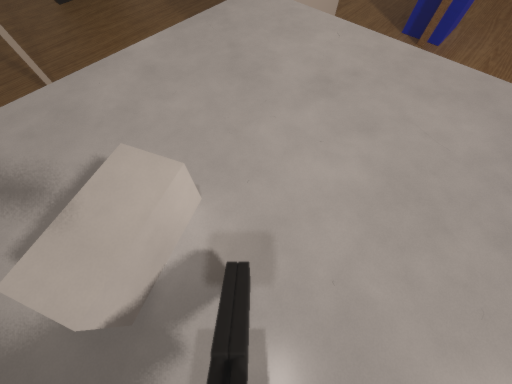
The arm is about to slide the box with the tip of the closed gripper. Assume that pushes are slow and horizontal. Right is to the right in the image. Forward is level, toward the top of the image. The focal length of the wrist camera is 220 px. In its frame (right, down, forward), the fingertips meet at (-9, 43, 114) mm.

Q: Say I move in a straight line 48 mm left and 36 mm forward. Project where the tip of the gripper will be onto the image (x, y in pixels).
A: (160, 211)

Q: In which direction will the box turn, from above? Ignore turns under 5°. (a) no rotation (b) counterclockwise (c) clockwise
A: b

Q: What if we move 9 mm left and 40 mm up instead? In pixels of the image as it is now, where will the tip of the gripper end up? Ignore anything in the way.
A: (204, 257)
